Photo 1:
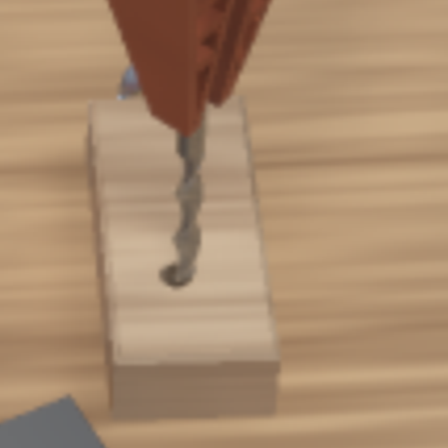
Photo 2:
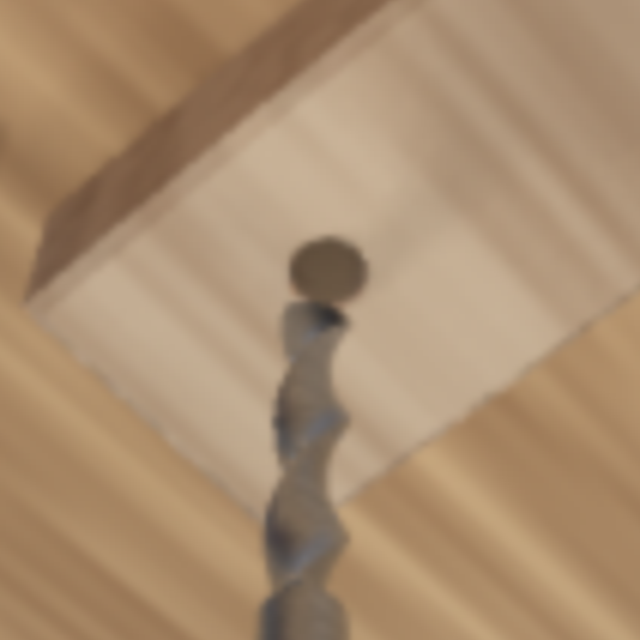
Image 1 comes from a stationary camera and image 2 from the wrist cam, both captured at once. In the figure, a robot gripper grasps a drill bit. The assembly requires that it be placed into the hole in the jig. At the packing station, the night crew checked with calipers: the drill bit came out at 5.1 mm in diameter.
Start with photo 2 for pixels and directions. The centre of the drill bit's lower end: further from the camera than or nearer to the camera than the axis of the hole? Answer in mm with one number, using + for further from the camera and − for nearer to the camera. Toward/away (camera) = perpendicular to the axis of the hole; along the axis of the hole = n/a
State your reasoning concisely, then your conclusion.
Photo 2: leading end at (317, 317), hole at (328, 274)
Photo 1: leading end at (184, 274), hole at (176, 274)
Let g be the gap along the axis, d the offset away from photo 2's camera, and s the offset to the right in photo 2
s ≈ -0.8 mm
In photo 2 it looks 3.0 mm out along the axis: 0.46 g + 0.89 d + 0.01 s = 3.0
In photo 1 it looks 0.1 mm out along the axis: 0.65 g - 0.39 d + 0.65 s = 0.1
Solving: g = 2.3 mm, d = 2.2 mm
So: +2.2

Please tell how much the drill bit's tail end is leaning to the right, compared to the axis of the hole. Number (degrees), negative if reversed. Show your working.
Leading end at (317, 317)
30 mm back along its center line: (305, 572)
If it were straight, that would be at (324, 572)
The difference has a component of 19.6 px to the left
At about 17.51 px/mm, that's 19.6 / 17.51 = 1.1 mm
Its tail end leans asin(1.1 / 30) = 2° that way, so its leading end points to the right
So: -2
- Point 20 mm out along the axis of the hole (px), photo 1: (182, 201)
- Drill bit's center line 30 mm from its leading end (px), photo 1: (189, 166)
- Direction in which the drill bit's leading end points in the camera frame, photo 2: [0.04, -0.55, 0.84]
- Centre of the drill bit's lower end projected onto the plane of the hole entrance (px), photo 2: (317, 301)
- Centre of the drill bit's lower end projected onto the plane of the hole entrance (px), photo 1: (183, 283)
